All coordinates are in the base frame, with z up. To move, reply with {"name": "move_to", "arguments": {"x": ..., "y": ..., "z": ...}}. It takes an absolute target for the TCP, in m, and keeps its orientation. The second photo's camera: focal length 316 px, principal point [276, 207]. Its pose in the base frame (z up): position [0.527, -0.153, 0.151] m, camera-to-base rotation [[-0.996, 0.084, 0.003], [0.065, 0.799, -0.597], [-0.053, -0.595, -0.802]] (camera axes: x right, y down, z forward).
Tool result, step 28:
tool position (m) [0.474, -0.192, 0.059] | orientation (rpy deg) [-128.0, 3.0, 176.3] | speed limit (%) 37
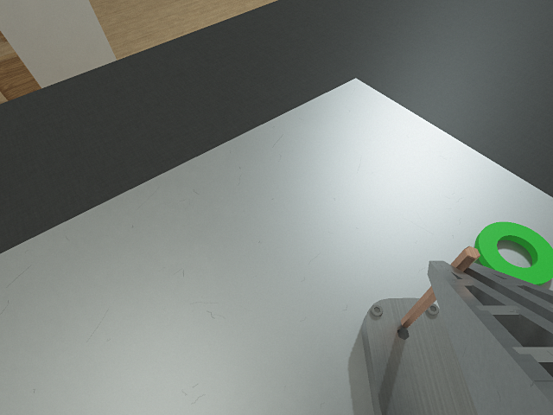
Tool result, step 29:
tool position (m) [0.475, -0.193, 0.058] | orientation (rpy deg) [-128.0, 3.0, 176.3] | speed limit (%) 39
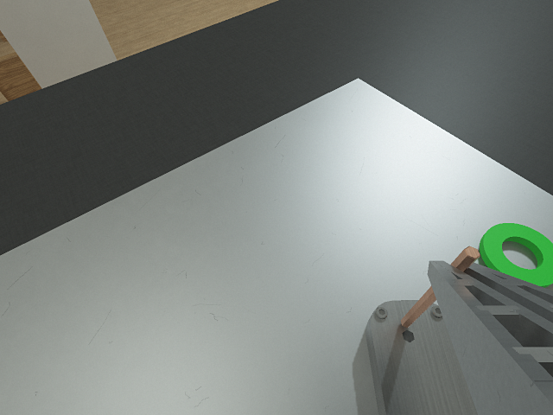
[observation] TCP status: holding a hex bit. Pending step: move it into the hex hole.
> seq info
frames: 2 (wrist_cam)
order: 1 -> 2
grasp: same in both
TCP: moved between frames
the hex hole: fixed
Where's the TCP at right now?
[0.475, -0.193, 0.058]

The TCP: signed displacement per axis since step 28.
[0.001, -0.001, -0.001]

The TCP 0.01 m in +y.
{"name": "move_to", "arguments": {"x": 0.475, "y": -0.183, "z": 0.058}}
